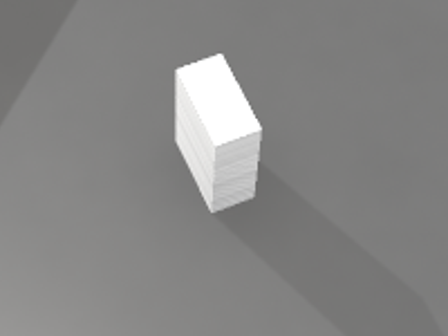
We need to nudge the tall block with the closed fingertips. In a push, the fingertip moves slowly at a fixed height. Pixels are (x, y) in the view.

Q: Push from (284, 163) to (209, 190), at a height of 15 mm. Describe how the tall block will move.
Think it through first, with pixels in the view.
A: In the view, it goes mostly left.
The center of mass is at (216, 135). Projected to the push's height, it's at (215, 153).
The push's line passes below the center of mass.
Pushing left, below the center of mass, turns it clockwise.
Answer: It slides, and turns clockwise by about 50° (seen from above).
